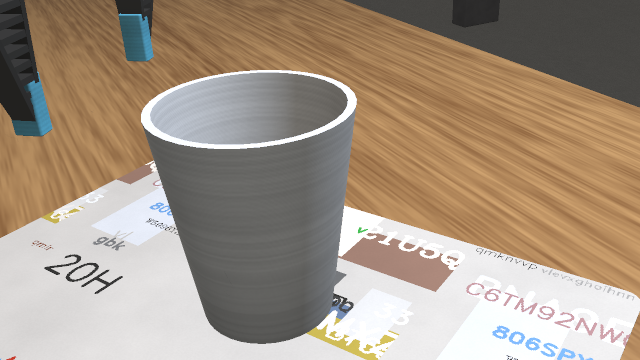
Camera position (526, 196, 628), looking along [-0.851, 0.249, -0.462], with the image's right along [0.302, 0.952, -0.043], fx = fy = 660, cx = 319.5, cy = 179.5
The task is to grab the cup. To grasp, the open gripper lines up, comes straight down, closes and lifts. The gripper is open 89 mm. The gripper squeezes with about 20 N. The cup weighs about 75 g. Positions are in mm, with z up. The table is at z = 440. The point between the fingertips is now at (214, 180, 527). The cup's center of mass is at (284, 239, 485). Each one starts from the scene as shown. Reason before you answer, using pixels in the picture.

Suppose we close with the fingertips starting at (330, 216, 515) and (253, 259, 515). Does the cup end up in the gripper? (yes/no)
Open fingertips: (215, 217) and (281, 117)
Their height above the table: 75 mm
Way in: a finger hits the cup at (292, 71).
Answer: no

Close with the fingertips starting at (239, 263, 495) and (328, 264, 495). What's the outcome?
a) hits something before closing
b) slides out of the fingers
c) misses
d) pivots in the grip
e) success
Open fingertips: (284, 144) and (348, 235)
Their height above the table: 55 mm
Way in: clear.
The fingers overlap it by 41 mm from their tips.
Width at the pads: 72 mm
Once gripped, the pads press on it about 20° from head-on.
Weight: about 75 g
Center of mass: (260, 215), 24 mm horizontally from the middle of where it's gripped
The pads can hold that.
Answer: e
